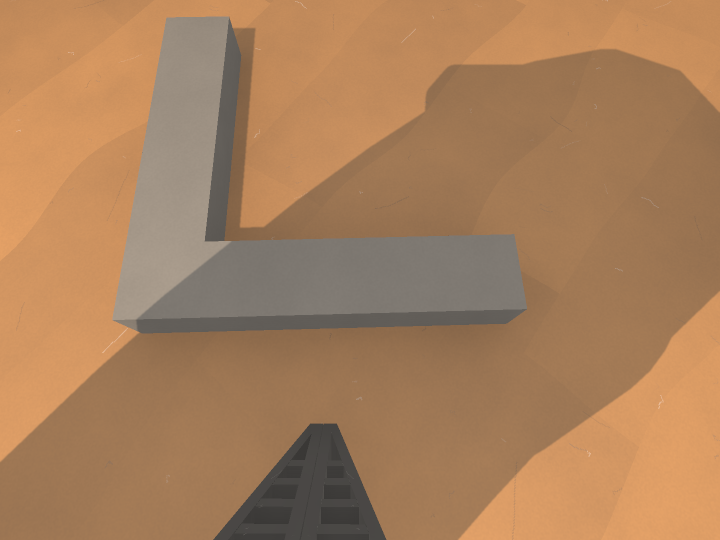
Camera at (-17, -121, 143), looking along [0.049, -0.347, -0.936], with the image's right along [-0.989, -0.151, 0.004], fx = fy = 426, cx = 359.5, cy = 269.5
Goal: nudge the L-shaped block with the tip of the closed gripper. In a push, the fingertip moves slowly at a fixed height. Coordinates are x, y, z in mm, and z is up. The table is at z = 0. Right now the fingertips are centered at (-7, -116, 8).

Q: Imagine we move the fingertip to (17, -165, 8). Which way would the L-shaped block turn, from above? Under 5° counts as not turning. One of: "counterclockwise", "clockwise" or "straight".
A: straight

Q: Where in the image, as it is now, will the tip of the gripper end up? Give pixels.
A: (279, 276)

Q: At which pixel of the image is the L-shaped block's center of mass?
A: (261, 213)

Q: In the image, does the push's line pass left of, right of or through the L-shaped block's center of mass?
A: Through it

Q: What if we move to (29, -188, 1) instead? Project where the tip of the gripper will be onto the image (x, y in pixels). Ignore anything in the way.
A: (263, 219)

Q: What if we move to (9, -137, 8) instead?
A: (283, 363)

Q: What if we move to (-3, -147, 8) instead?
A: (327, 337)
